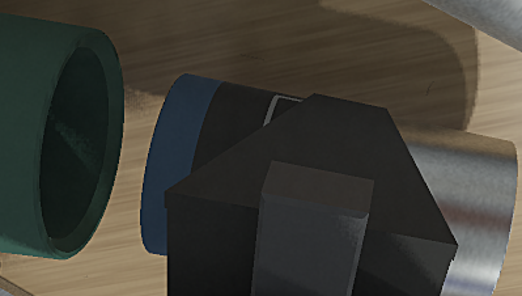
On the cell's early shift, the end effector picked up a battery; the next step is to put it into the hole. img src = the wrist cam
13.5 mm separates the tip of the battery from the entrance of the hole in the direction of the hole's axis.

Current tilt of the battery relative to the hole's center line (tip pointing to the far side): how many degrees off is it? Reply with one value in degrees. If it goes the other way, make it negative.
0
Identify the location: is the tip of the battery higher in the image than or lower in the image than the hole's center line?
lower
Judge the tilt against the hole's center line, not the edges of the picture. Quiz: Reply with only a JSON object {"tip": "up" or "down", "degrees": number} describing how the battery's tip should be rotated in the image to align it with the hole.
{"tip": "down", "degrees": 3}
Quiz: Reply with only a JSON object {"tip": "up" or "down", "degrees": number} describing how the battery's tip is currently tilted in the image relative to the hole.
{"tip": "up", "degrees": 3}
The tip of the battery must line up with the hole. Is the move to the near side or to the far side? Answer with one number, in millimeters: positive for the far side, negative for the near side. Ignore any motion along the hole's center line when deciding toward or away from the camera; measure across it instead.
-2.5
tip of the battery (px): (169, 163)
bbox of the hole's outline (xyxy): [45, 49, 119, 240]
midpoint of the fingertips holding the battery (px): (335, 186)
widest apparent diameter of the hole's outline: 194 px
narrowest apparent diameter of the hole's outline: 69 px
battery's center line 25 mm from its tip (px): (308, 189)
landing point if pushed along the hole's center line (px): (90, 151)
